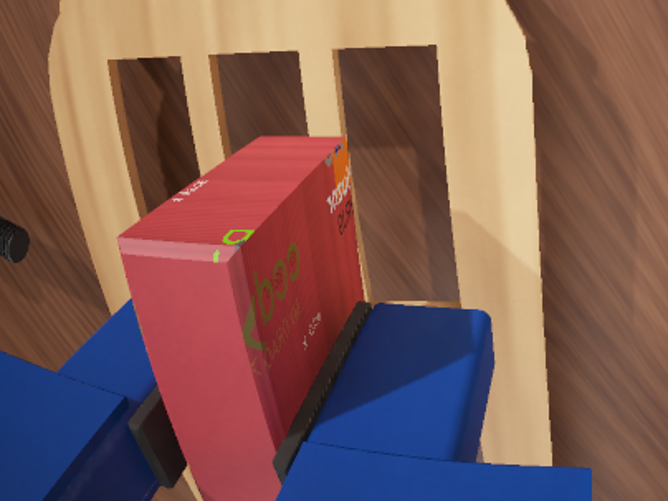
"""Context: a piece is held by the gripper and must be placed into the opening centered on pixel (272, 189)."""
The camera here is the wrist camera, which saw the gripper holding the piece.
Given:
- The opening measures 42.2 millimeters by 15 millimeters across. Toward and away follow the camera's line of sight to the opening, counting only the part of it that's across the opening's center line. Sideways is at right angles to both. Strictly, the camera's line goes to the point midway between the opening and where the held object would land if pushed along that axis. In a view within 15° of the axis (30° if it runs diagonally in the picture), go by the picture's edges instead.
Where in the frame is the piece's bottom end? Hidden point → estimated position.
x=321, y=273
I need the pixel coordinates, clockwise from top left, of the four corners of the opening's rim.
x=208, y=54, x=298, y=50, x=340, y=308, x=258, y=303
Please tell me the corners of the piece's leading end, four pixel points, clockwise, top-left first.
x=270, y=141, x=341, y=142, x=374, y=384, x=310, y=380
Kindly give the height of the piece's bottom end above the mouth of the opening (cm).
1.1
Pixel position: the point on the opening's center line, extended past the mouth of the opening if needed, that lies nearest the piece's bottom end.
x=242, y=222
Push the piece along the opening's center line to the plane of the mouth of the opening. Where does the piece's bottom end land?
x=343, y=235
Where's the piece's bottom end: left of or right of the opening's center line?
right
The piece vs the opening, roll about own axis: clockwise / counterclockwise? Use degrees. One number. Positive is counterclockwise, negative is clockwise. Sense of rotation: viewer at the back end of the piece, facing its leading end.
-1
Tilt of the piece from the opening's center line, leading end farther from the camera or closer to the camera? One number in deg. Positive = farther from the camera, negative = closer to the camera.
5
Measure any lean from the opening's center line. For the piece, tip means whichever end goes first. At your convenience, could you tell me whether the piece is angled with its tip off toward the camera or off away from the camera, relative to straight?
Away
